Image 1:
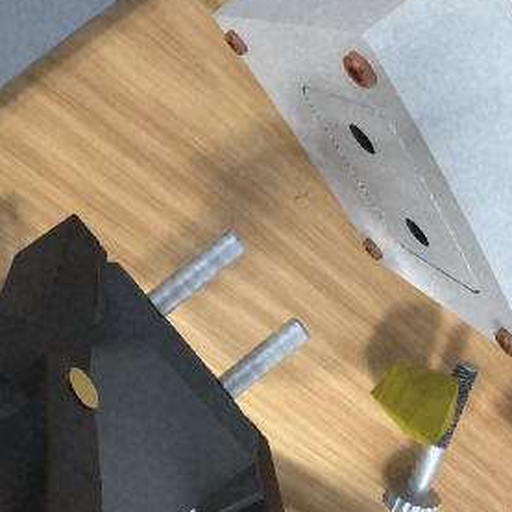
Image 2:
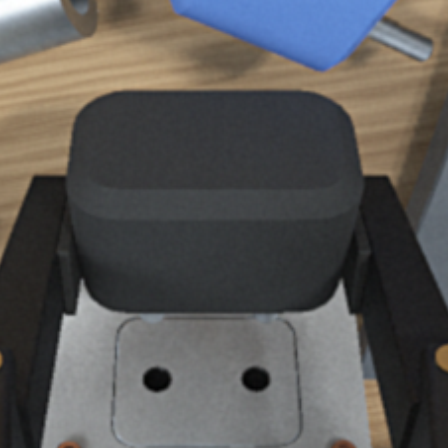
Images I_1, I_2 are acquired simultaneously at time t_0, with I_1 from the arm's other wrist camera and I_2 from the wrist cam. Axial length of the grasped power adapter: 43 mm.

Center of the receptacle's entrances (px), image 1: (391, 187)
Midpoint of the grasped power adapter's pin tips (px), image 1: (272, 284)
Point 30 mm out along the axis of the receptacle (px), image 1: (241, 309)
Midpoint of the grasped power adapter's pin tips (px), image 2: (209, 314)
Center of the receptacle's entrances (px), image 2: (206, 379)
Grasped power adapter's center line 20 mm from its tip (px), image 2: (211, 244)
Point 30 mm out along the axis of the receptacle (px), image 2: (209, 295)
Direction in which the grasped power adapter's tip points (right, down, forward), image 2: [0.00, 0.65, 0.76]
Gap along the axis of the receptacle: 24 mm
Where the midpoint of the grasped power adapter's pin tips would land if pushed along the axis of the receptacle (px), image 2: (206, 378)
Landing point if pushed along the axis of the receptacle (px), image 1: (390, 187)

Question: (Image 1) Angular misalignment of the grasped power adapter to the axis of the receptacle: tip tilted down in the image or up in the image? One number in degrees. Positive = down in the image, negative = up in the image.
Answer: 0

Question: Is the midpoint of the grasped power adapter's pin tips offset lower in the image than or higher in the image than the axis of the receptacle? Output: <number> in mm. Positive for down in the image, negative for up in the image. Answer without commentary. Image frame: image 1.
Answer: 0

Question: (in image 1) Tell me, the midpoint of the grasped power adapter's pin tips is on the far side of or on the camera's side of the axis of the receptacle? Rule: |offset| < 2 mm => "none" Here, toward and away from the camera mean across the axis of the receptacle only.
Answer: none
